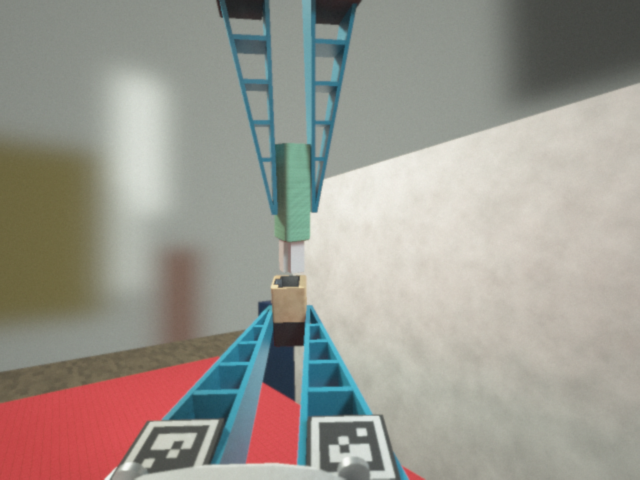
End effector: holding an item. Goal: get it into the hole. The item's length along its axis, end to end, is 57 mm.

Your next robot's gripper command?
Roll the item 29° clockwise, as seen from its tail end. Move the item 2 mm left and 7 mm toward the camera. Then slide it straight in.
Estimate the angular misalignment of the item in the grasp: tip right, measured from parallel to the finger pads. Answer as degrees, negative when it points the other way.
-2
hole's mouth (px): [289, 281]
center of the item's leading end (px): [292, 269]
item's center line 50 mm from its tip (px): [291, 159]
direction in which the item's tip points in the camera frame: [-0.01, 0.98, 0.22]
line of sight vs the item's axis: 72°
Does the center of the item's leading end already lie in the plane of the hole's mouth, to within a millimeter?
no
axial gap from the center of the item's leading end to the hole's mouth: 3 mm
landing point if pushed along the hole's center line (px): [292, 275]
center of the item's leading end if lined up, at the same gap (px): [289, 275]
